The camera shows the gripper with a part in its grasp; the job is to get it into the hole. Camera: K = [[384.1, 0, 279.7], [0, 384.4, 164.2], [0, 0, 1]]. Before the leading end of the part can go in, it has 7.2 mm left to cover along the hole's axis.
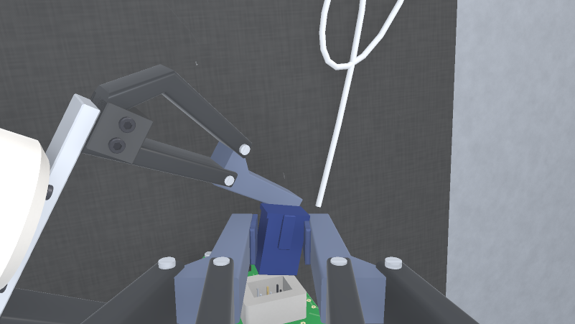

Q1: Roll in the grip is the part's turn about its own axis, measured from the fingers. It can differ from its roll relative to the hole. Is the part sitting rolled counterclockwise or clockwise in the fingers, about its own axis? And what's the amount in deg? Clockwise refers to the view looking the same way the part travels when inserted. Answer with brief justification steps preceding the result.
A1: Across its tip, its midline runs from (255, 268) to (292, 269)
Square in the fingers, that would run from (255, 265) to (293, 271)
So it's rolled about 16° counterclockwise
So: counterclockwise, 16 degrees
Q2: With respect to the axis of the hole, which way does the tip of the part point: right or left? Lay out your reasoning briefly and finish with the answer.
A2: Tip at (274, 268)
20 mm back along its center line: (282, 221)
If it were straight, that would be at (273, 222)
The difference has a component of 9.2 px right
At about 2.56 px/mm, that's 9.2 / 2.56 = 3.6 mm
Its back end leans asin(3.6 / 20) = 10° that way, so its tip points left
So: left
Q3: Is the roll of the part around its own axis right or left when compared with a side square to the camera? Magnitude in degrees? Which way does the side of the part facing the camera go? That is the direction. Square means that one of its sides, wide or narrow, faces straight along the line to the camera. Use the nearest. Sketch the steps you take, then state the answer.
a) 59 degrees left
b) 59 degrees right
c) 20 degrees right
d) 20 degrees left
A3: Across its tip, its midline runs from (255, 268) to (292, 269)
Square to the camera, that would run from (255, 265) to (293, 272)
So it's rolled about 20° right
So: c
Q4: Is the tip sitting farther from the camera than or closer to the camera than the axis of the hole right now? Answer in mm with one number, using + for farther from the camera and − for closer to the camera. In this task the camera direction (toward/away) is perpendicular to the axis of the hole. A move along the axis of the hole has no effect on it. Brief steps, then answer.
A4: Tip at (274, 268), hole at (269, 286)
Gap along the axis ≈ 7.2 mm
Pushed straight in, it lands at (274, 284)
Its miss has a component of 1.2 px farther from the camera
Scale that way ≈ 1.36 px/mm
Offset = 1.2 / 1.36 = 0.9 mm
So: 0.9
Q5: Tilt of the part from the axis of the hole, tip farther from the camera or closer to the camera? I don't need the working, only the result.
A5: closer
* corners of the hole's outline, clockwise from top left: (246, 282), (282, 275), (292, 289), (254, 297)
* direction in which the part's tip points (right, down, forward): [-0.17, 0.97, 0.19]
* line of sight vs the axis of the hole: 58 degrees
